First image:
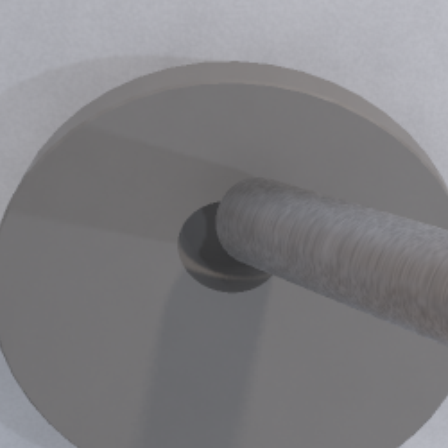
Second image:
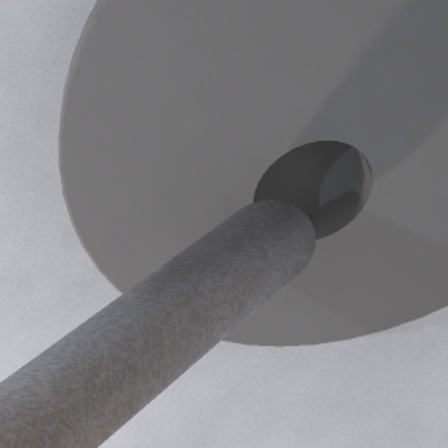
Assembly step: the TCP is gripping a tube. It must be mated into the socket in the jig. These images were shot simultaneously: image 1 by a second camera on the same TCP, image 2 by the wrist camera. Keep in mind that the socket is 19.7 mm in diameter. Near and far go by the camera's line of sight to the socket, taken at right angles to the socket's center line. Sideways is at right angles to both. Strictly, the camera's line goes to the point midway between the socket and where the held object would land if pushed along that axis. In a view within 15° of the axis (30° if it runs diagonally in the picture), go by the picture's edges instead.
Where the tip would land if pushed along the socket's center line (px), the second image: (260, 229)
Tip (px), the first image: (258, 221)
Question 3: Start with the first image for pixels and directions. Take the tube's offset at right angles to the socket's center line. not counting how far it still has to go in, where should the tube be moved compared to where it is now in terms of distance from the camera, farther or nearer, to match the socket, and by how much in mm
farther, 8.9 mm
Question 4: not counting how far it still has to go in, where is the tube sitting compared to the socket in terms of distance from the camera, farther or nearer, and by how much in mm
nearer, 8.9 mm
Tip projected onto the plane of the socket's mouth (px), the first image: (257, 206)
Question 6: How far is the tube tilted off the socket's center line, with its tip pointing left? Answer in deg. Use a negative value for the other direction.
+27
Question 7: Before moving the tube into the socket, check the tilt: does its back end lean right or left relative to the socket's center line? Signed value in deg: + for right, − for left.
+27
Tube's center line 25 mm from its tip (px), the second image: (209, 288)
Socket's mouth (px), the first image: (231, 247)
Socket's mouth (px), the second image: (311, 193)
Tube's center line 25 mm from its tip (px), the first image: (328, 245)
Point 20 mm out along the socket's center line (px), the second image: (333, 225)
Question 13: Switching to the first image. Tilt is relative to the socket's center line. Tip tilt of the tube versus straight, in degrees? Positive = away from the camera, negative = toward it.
+11°
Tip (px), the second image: (266, 243)
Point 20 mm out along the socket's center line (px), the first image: (230, 289)
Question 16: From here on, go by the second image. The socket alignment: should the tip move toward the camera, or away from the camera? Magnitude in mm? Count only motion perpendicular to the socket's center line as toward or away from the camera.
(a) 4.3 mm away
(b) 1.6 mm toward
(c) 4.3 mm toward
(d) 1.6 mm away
b
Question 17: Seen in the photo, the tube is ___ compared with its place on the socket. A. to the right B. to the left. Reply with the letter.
B
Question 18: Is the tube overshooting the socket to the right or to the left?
left
